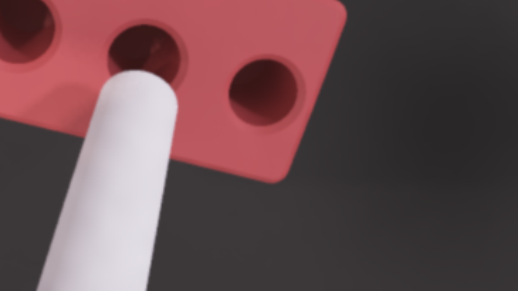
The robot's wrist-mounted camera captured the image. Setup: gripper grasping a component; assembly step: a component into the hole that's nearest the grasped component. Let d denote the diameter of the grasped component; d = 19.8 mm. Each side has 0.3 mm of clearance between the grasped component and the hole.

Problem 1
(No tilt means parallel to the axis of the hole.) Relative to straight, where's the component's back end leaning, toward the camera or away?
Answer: It's leaning away from the camera.
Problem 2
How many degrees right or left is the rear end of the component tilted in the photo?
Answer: 14° left.
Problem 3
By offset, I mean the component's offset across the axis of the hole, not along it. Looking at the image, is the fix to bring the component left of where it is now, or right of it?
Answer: The fix is to bring it right.
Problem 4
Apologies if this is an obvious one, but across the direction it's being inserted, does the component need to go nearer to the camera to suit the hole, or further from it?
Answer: nearer
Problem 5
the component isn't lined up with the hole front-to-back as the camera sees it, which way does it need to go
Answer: forward, toward the camera
